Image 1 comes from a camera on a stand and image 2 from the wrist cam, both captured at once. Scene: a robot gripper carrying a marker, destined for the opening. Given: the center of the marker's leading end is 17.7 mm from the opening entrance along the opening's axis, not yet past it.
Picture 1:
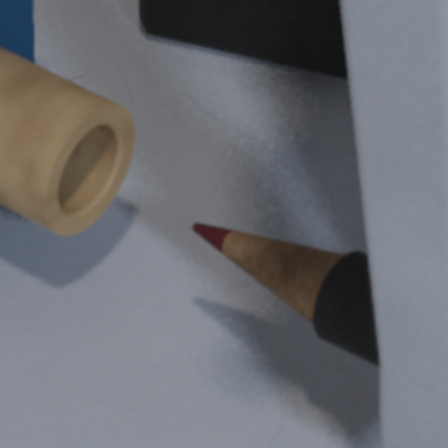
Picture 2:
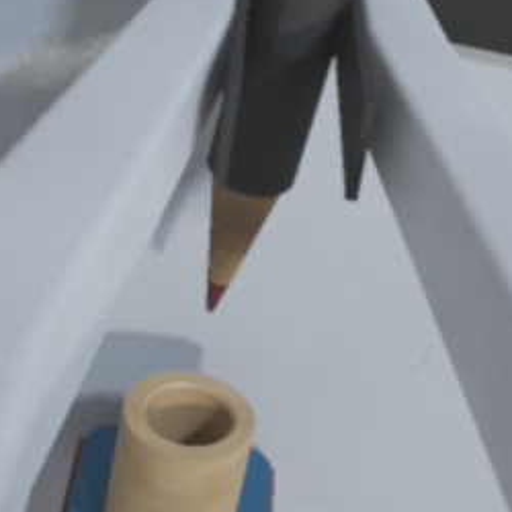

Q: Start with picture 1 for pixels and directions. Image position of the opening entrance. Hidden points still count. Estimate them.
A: [90, 170]
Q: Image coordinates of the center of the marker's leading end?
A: [195, 226]
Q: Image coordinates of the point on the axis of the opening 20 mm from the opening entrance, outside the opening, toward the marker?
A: [208, 229]
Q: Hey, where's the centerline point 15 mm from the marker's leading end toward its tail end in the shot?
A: [282, 267]
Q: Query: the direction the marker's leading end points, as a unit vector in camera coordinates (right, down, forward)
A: [-0.75, -0.31, 0.59]
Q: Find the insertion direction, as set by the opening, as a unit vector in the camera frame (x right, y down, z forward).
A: [-0.79, -0.37, 0.50]
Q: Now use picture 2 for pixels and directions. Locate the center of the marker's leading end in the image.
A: [210, 309]
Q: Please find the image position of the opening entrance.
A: [189, 413]
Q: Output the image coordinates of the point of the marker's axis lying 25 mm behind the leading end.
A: [251, 168]
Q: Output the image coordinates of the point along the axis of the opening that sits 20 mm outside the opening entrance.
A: [213, 299]
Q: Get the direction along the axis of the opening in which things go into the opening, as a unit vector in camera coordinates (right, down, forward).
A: [-0.20, 0.92, 0.34]
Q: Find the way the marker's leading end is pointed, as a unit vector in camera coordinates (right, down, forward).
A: [-0.26, 0.87, 0.43]
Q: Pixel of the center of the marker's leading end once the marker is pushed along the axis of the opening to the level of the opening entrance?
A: [189, 409]
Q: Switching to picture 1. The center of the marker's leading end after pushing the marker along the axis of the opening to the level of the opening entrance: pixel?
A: [91, 174]
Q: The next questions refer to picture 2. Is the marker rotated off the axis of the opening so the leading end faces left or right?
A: Left
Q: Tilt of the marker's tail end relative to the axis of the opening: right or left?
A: Right
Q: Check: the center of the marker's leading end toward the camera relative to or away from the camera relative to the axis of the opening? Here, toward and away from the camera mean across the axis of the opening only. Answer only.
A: Away
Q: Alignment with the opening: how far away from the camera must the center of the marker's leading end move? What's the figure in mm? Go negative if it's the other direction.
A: -0.7
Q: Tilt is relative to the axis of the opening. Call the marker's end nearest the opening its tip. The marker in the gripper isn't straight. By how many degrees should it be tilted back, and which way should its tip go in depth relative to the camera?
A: 6°, tip toward the camera
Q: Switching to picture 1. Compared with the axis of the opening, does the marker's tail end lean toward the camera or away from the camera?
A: Toward
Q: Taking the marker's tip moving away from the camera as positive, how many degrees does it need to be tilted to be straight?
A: -7°
